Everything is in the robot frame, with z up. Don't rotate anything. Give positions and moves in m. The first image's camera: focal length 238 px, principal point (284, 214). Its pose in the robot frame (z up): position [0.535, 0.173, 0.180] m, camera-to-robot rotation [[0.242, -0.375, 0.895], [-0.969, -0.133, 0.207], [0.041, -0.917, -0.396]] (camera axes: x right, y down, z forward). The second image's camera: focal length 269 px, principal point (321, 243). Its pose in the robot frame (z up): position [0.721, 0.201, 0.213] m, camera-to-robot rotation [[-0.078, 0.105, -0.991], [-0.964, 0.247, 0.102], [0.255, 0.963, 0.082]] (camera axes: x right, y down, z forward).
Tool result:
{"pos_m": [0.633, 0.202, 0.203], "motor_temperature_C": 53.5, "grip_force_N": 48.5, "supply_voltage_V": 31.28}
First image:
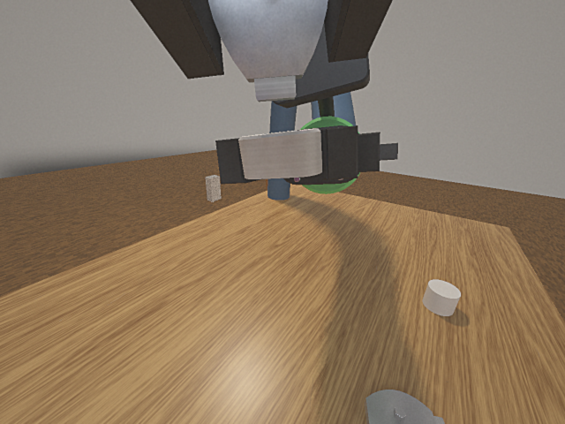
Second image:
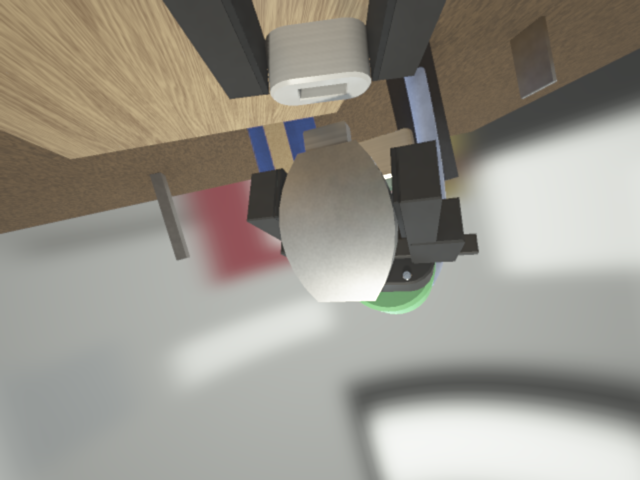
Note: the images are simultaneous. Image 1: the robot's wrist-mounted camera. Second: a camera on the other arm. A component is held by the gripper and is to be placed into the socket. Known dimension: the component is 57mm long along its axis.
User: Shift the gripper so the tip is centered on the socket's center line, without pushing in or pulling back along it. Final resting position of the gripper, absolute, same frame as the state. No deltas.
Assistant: [0.633, 0.202, 0.203]

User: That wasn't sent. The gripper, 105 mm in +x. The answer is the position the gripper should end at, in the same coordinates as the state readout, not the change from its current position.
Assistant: [0.738, 0.202, 0.203]
